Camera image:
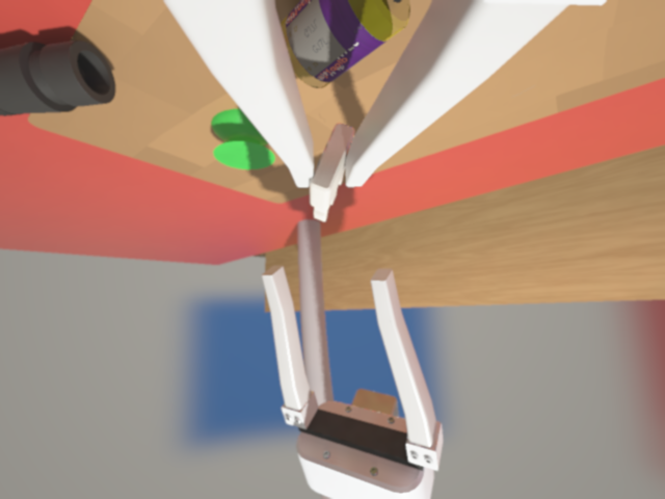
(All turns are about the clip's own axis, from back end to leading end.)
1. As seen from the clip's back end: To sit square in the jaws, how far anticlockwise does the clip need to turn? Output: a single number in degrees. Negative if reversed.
23
